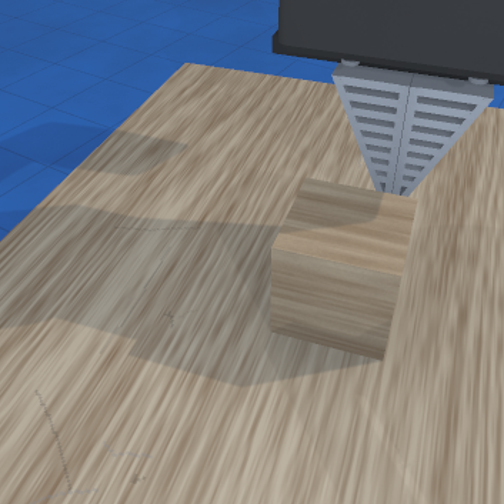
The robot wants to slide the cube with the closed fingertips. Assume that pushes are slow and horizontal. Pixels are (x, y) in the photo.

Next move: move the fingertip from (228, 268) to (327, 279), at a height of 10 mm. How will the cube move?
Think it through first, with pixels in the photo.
In the photo, it goes mostly right.
The center of mass is at (343, 266). Projected to the push's height, it's at (340, 282).
The push's line passes through the center of mass.
Pushing right, through the center of mass, slides it with almost no turn.
Answer: It slides along with almost no turn.
